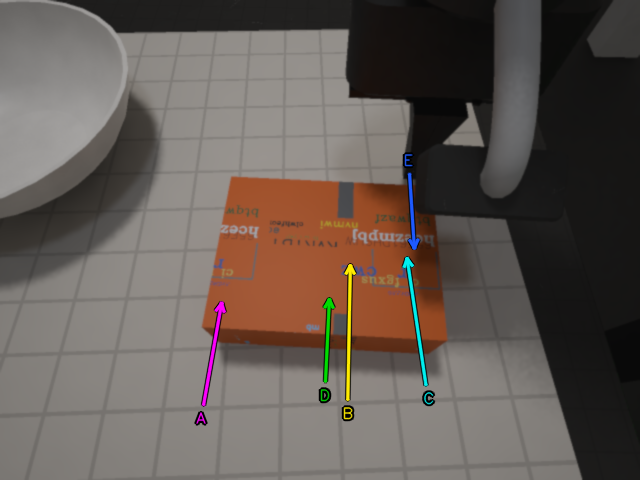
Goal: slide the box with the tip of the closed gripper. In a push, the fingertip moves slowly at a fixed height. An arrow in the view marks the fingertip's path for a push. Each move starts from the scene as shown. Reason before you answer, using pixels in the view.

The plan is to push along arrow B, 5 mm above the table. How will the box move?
Center of mass: (327, 263)
Path: (347, 399) to (350, 265)
Looking along the push, its line passes 15 mm right of the center of mass.
Pushing on the right turns it counterclockwise.
Answer: It slides, and turns counterclockwise by about 15° (seen from above).

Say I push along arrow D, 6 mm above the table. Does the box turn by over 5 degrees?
Center of mass: (327, 263)
Path: (325, 381) to (329, 299)
Looking along the push, its line passes 3 mm right of the center of mass.
That leaves almost no lever to turn it.
Answer: No
